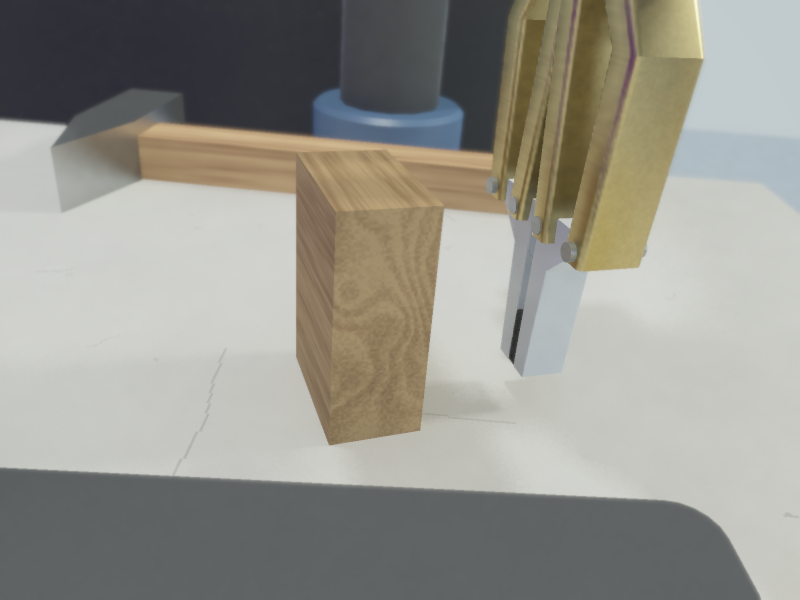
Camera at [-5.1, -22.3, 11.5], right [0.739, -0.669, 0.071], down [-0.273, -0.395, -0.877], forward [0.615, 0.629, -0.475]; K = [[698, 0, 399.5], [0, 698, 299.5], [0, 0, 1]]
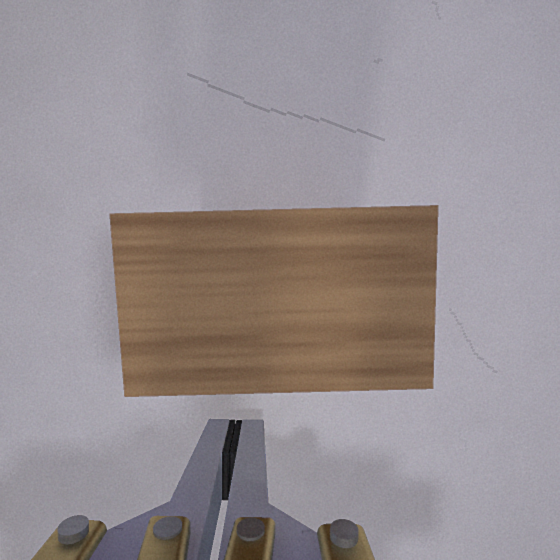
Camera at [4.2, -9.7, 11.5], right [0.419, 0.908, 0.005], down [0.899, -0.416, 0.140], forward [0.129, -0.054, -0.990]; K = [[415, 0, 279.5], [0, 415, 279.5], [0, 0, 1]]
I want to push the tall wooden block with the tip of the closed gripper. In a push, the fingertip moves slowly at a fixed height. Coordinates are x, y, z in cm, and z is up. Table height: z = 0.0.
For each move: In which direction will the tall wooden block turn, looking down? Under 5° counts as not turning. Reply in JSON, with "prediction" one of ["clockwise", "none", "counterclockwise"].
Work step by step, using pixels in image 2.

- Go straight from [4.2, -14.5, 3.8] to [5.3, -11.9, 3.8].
Center of mass: [277, 273]
Path: [48, 324] to [199, 320]
Looking along the push, its line passes 0.8 cm right of the center of mass.
Pushing on the right turns it counterclockwise.
Answer: {"prediction": "counterclockwise"}
